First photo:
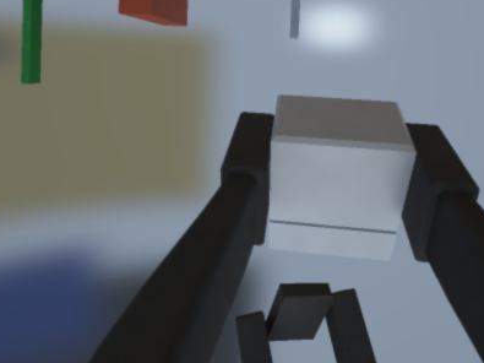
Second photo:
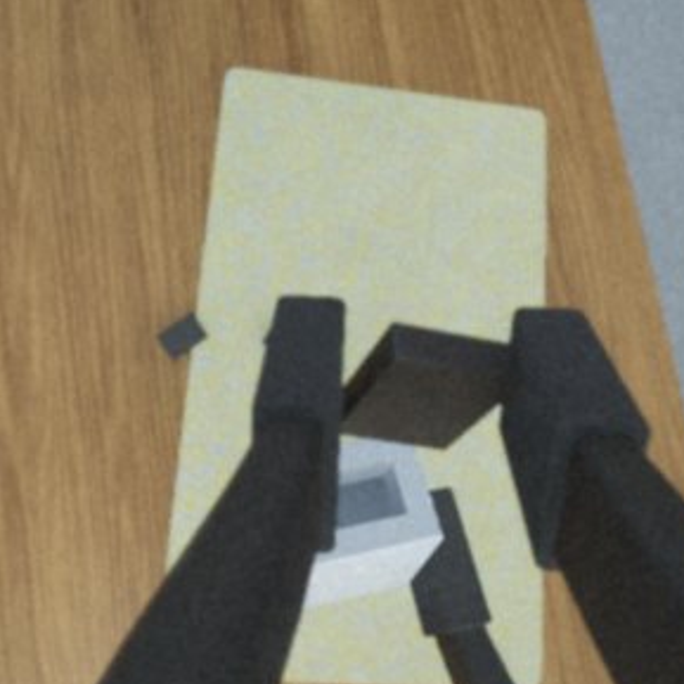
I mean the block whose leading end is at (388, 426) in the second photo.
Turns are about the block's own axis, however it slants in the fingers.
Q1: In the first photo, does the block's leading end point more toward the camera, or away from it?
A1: Toward

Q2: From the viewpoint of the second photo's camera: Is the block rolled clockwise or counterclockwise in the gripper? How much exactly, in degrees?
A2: 2 deg counterclockwise

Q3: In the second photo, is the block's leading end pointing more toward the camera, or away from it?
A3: Away
